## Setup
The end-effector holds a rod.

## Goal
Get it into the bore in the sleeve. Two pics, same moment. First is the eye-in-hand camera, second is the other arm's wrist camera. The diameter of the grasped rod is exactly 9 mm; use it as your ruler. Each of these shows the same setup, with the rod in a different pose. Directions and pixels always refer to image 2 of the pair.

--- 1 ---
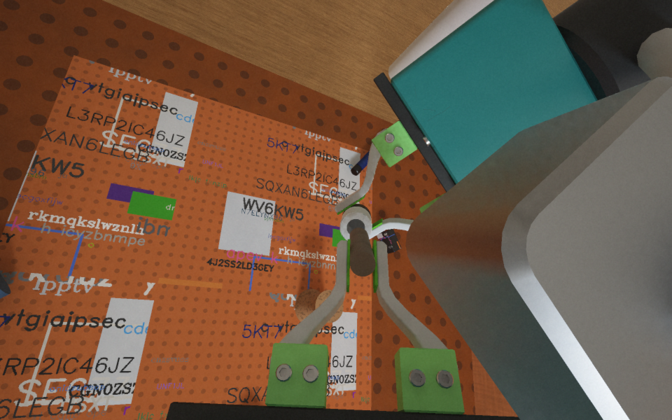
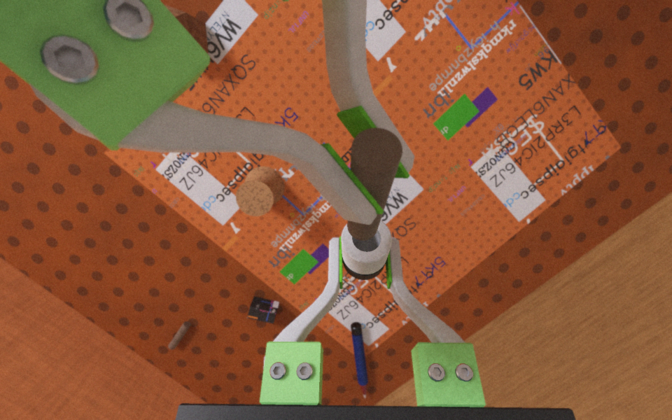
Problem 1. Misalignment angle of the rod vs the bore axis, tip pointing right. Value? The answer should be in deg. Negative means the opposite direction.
-1.9
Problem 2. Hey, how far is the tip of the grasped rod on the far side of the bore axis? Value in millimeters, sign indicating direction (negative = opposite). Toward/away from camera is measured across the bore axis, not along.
-1.1
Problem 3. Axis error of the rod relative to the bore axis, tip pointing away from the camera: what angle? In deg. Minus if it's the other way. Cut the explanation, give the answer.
4.0
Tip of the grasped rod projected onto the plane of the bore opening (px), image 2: (361, 240)
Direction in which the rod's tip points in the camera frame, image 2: [0.02, 0.38, 0.93]
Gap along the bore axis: 12.2 mm

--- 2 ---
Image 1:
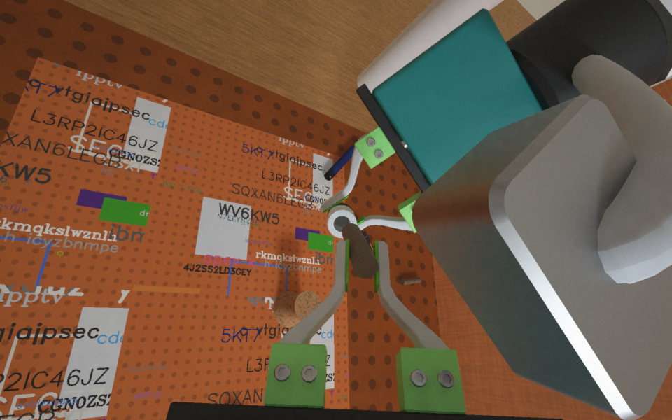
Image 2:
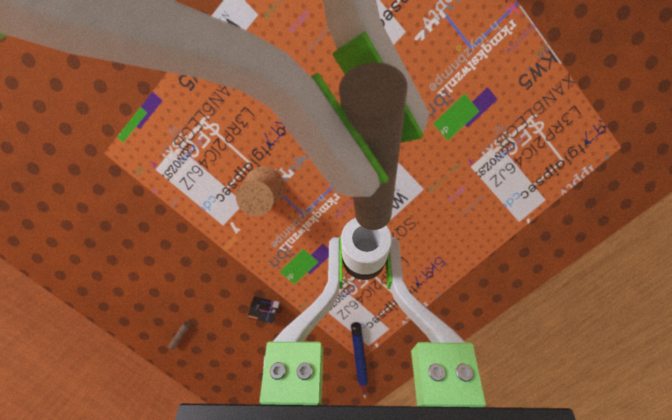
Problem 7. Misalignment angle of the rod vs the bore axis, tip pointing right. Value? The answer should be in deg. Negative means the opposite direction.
3.7
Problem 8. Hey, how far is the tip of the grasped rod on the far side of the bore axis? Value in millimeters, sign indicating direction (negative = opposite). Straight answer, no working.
-4.0
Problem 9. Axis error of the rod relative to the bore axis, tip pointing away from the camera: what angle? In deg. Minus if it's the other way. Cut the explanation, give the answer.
2.2
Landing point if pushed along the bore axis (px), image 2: (367, 249)
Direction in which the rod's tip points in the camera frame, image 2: [0.11, 0.42, 0.90]
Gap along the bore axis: 27.4 mm

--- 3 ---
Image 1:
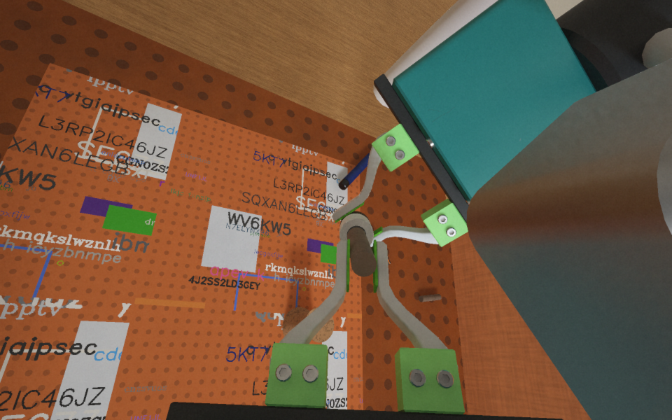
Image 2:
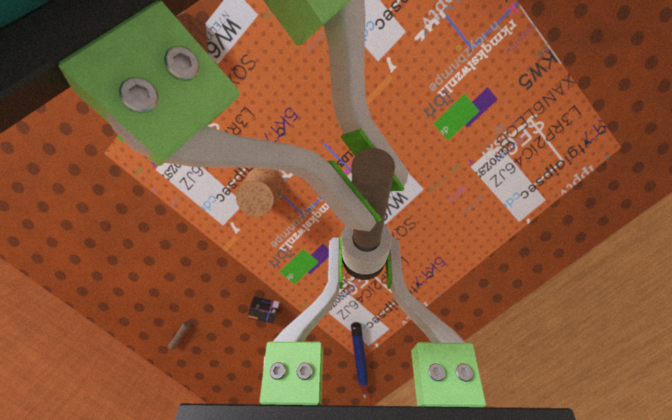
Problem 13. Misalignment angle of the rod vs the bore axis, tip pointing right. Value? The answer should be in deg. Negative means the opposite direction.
0.9
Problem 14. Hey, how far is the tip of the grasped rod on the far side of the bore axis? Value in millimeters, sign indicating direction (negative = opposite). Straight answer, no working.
0.1
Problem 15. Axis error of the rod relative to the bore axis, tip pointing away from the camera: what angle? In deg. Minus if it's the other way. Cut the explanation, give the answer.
1.4
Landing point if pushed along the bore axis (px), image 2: (366, 237)
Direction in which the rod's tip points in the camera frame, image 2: [0.06, 0.42, 0.90]
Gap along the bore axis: 2.3 mm

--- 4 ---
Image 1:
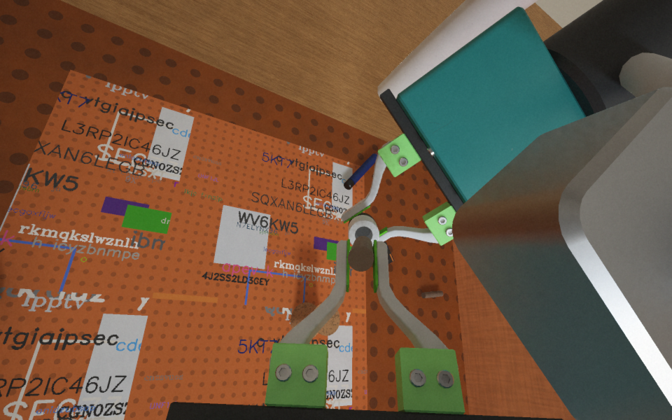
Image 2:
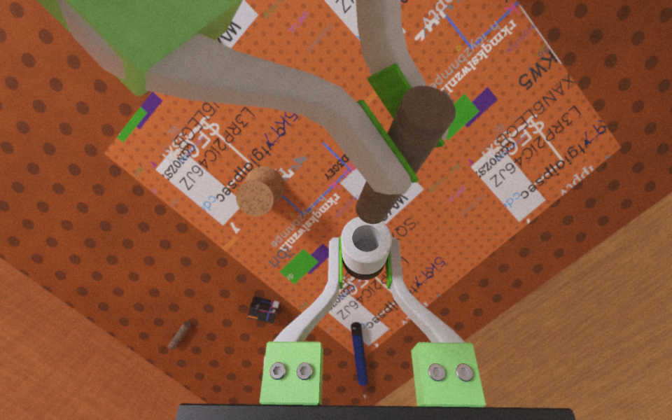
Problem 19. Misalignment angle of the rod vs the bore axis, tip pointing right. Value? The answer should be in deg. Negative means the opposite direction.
-9.9
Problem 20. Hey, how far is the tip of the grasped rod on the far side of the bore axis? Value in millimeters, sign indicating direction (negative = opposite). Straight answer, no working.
1.3
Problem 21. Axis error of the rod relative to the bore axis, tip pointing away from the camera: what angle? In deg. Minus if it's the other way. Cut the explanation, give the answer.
0.5
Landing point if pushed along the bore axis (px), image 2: (367, 234)
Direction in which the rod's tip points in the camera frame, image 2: [-0.13, 0.41, 0.90]
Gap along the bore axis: 18.9 mm

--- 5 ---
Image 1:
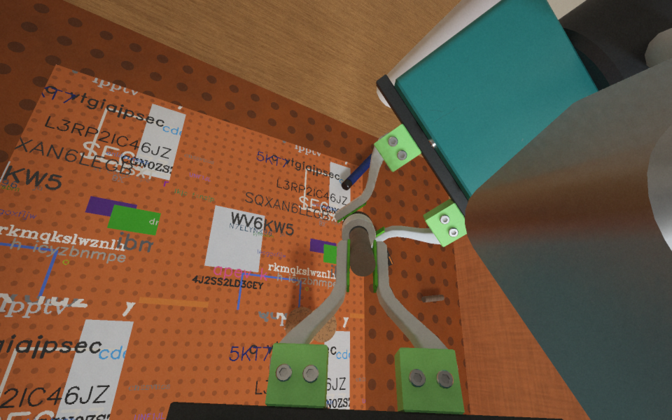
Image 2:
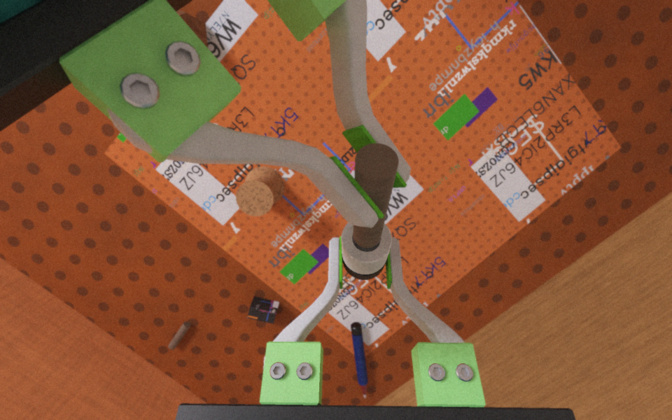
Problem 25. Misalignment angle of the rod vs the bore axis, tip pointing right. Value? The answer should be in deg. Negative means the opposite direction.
0.0
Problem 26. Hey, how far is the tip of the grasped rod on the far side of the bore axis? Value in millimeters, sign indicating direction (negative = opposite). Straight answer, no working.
0.0
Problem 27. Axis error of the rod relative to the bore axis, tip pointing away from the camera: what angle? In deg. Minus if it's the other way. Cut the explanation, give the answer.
0.0
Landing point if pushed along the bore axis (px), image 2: (366, 238)
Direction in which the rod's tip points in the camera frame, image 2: [0.04, 0.44, 0.89]
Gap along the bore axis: 3.0 mm

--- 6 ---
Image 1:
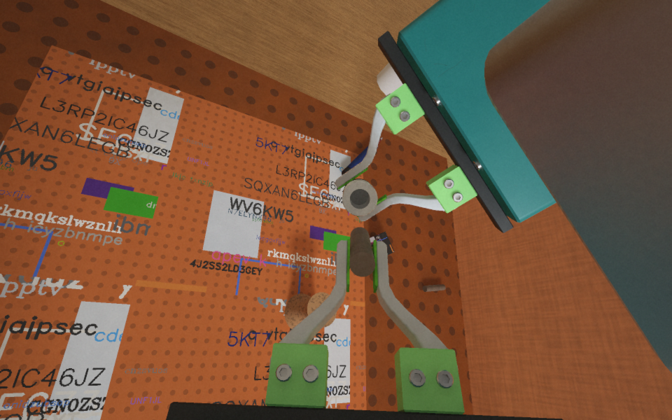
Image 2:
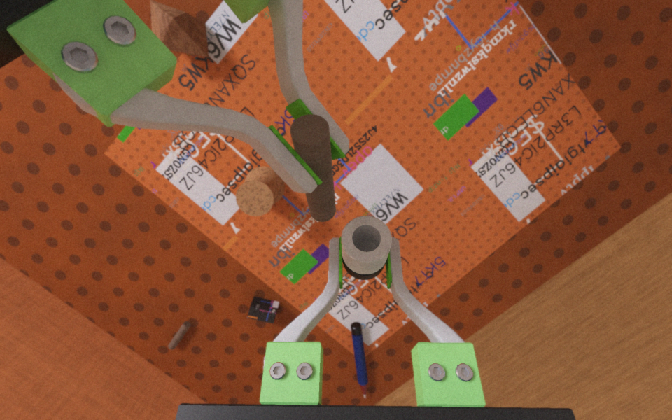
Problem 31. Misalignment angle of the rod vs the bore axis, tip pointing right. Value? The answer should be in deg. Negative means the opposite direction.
0.0
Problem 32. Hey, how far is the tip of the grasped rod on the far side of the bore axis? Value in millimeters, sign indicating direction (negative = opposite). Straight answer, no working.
10.6
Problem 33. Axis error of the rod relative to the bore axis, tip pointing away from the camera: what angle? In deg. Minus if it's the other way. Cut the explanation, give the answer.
-0.8
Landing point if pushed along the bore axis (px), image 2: (323, 210)
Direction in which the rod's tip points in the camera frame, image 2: [0.04, 0.46, 0.89]
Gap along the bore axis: 0.6 mm
